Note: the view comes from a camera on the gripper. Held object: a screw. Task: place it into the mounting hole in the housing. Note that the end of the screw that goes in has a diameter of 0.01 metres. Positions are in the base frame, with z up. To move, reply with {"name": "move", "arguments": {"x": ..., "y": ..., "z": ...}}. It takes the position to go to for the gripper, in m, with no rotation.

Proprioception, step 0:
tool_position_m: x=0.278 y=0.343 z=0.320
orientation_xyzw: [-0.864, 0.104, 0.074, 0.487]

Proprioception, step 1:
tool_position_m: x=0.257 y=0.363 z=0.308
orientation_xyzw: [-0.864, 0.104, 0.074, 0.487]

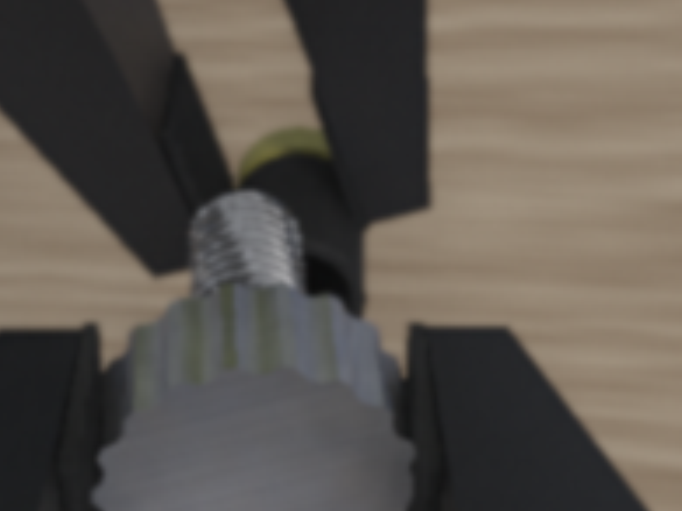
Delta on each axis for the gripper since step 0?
x=-0.021 y=0.020 z=-0.012

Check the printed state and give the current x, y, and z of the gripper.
x=0.257 y=0.363 z=0.308
